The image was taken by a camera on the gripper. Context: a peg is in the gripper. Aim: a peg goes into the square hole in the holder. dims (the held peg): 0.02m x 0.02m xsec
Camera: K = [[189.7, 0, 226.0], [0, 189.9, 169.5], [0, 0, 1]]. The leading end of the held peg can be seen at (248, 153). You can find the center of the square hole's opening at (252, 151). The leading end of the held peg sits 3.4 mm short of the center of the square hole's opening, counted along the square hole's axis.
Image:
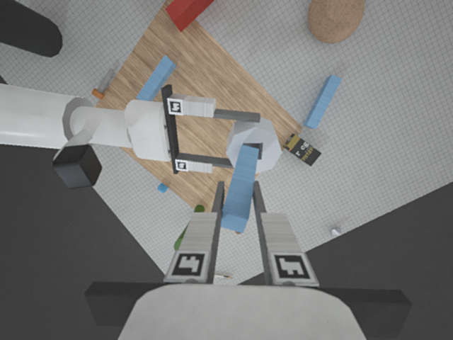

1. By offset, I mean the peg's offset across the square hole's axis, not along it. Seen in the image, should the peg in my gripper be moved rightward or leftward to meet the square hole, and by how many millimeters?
Rightward, 5.0 mm
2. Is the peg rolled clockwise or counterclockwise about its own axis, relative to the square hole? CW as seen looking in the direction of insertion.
Clockwise
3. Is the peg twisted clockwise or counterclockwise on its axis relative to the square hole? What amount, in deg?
Clockwise, 12 degrees
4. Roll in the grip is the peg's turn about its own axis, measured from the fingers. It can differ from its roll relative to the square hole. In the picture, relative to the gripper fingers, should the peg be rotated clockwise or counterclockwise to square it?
It should be rotated counterclockwise.
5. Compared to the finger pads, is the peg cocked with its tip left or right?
Right
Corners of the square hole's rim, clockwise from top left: (242, 143), (263, 142), (261, 159), (242, 159)
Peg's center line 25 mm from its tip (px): (245, 166)
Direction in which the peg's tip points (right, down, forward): [0.21, -0.61, 0.77]
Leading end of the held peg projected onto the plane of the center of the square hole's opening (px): (248, 152)
